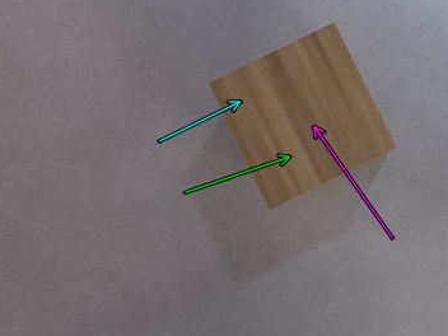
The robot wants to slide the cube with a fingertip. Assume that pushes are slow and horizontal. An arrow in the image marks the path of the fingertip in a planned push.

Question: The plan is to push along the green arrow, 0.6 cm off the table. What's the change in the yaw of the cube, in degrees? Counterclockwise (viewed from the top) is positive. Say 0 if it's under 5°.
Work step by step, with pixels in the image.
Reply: The push goes from [184, 192] to [289, 156].
In the image, it goes mostly right.
The center of mass is at [307, 119]. Projected to the push's height, it's at [311, 122].
The push's line passes below the center of mass.
Pushing right, below the center of mass, turns it counterclockwise.
Answer: 23
